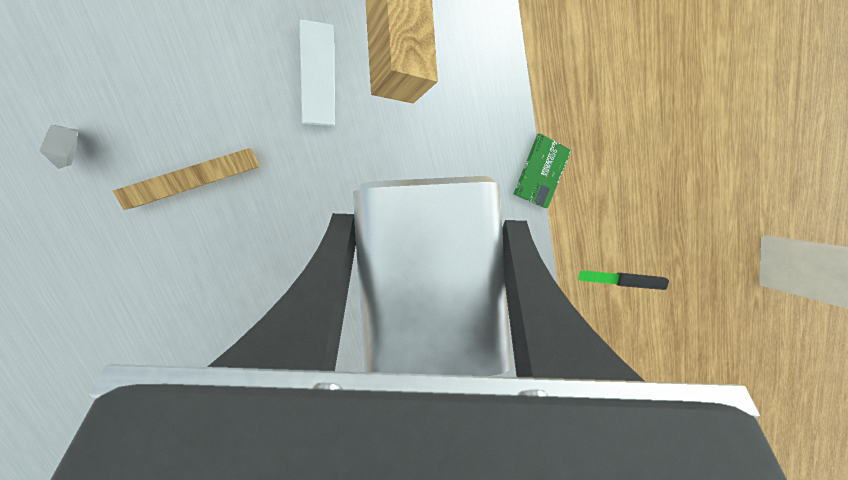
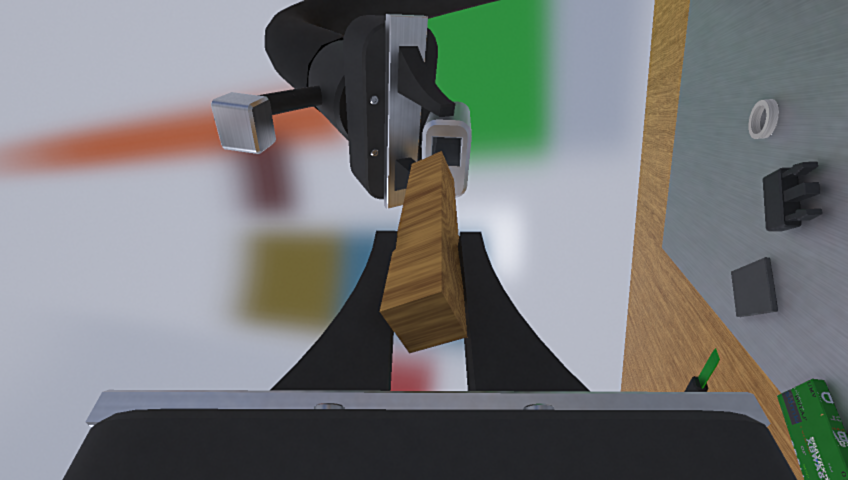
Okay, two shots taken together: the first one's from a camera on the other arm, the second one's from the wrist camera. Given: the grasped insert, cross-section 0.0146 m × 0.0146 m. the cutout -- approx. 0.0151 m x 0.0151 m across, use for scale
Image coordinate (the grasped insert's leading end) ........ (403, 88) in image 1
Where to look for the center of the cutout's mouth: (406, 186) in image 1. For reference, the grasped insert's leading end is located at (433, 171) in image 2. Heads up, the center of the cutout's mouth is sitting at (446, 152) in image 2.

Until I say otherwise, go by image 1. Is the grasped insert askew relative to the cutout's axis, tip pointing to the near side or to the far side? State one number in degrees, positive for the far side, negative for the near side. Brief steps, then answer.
Tip at (403, 88)
20 mm back along its center line: (399, 23)
If it were straight, that would be at (399, 20)
The difference has a component of 2.4 px to the far side
At about 2.2 px/mm, that's 2.4 / 2.2 = 1.1 mm
Its tail end leans asin(1.1 / 20) = 3° that way, so its tip points to the near side
=> -3
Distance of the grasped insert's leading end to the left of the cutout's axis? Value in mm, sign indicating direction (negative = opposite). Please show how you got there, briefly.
Tip at (403, 88), cutout at (406, 186)
Gap along the axis ≈ 27.9 mm
Pushed straight in, it lands at (409, 183)
Its miss has a component of 3.5 px right
Scale that way ≈ 3.34 px/mm
Offset = 3.5 / 3.34 = 1.0 mm
=> -1.0
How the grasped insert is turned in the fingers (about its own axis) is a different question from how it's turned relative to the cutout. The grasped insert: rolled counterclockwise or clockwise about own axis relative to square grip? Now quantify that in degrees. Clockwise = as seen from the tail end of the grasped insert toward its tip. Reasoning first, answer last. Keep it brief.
Across its tip, its midline runs from (380, 83) to (424, 93)
Square in the fingers, that would run from (378, 89) to (428, 88)
So it's rolled about 26° counterclockwise
=> Counterclockwise, 26 degrees
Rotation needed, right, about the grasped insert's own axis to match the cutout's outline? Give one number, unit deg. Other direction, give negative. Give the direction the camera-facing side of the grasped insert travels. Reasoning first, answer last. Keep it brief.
Across its tip, its midline runs from (380, 83) to (424, 93)
Matched to the cutout, that would run from (378, 89) to (428, 88)
So it's rolled about 26° right
=> -26
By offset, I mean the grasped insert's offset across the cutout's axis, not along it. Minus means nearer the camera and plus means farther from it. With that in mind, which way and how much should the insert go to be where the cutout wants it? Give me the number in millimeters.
+4.8 mm
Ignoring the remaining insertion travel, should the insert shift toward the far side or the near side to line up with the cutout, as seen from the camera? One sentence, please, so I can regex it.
It should shift toward the far side.
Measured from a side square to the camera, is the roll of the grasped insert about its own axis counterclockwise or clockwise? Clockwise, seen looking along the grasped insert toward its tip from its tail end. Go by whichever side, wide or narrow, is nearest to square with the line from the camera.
Counterclockwise
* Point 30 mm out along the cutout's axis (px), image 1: (400, 88)
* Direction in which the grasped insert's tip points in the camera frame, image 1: [0.07, 1.00, -0.06]
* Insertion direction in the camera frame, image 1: [0.07, 1.00, -0.01]
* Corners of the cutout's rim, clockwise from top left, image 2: (432, 136), (461, 138), (459, 166), (431, 165)
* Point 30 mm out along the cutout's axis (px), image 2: (443, 172)
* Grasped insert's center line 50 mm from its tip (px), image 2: (430, 225)
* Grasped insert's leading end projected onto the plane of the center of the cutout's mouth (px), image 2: (437, 153)
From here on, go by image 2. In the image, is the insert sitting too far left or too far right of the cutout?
Left
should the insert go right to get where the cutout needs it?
yes
